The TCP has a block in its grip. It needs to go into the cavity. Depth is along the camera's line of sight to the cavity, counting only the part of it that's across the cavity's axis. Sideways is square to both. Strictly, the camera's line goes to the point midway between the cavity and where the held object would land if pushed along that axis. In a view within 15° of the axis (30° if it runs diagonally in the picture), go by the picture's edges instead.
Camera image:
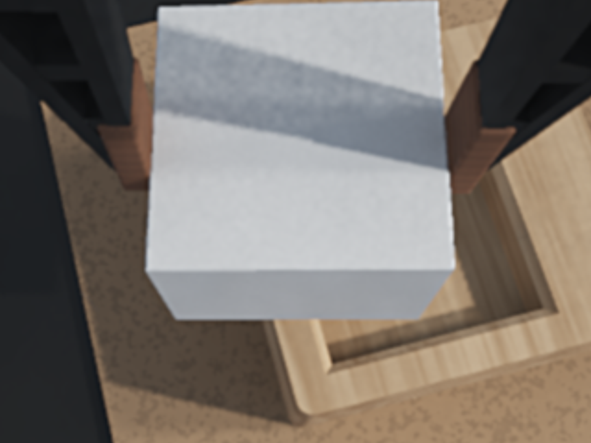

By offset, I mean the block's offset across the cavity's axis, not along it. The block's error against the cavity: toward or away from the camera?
Toward

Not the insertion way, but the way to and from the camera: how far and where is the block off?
10.8 mm too close to the camera

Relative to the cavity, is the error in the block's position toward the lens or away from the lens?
Toward the lens

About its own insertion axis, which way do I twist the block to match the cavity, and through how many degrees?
Counterclockwise, through 15 degrees.

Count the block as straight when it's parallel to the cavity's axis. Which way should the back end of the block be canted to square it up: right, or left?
It should be canted right.

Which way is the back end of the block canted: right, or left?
It's canted left.

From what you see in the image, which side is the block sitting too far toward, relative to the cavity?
The left
